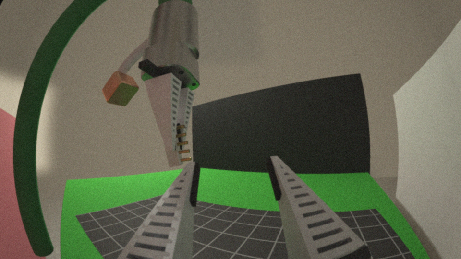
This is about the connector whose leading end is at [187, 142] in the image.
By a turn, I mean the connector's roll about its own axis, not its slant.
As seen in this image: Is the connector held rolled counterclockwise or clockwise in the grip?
Counterclockwise
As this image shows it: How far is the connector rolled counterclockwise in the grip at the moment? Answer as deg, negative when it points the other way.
+10
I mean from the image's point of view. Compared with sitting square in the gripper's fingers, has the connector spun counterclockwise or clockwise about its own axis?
Counterclockwise
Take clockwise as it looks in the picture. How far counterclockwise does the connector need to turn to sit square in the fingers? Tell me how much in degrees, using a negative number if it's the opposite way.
-10
